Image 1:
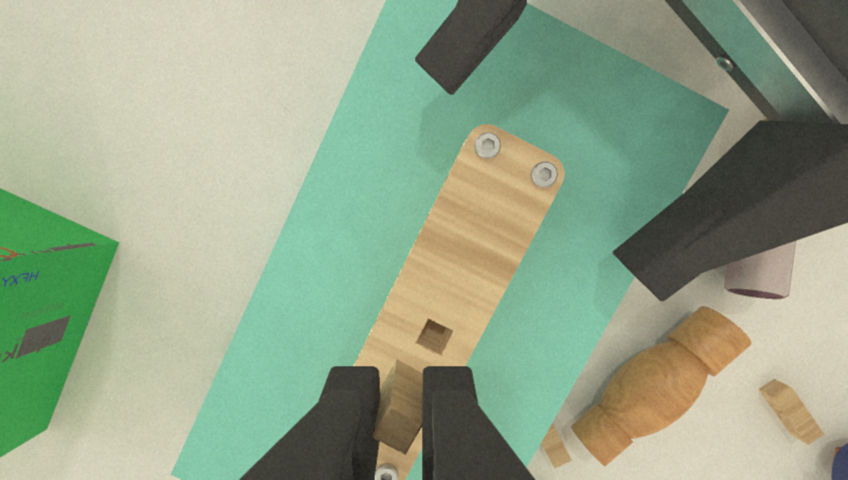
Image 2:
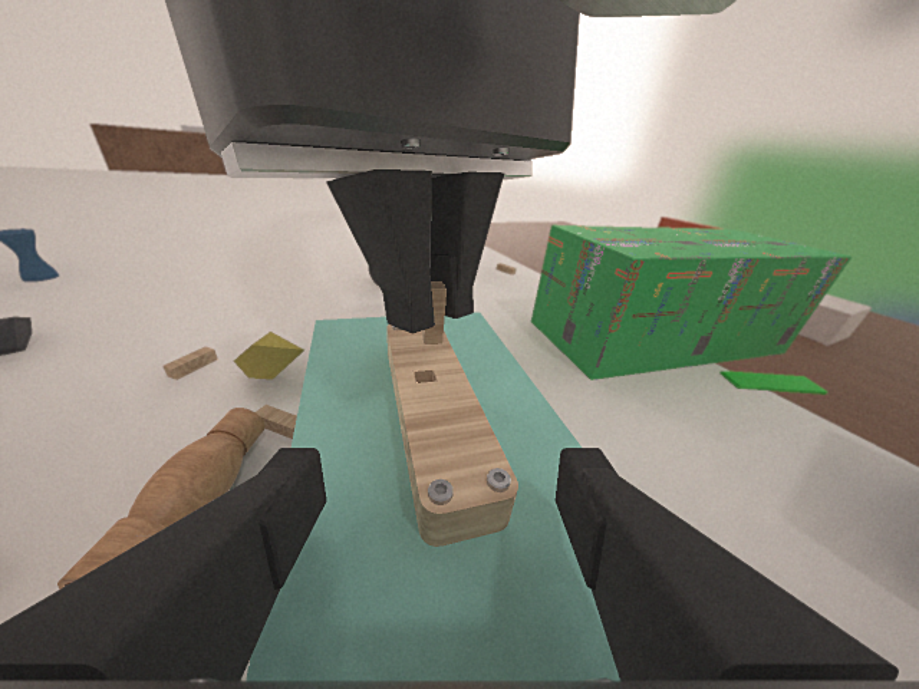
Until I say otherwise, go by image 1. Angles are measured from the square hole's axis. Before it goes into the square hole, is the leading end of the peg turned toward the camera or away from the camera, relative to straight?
away
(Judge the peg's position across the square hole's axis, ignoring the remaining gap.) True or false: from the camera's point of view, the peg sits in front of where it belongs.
False
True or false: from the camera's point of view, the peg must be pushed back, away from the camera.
False
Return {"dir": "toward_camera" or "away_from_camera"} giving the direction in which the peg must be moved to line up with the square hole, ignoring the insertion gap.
{"dir": "toward_camera"}
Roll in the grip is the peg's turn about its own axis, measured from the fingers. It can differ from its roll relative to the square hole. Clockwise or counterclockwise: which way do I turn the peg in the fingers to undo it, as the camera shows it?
counterclockwise
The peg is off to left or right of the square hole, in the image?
Left
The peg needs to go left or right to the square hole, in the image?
Right
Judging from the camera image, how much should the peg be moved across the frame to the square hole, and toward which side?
7.8 mm toward the right
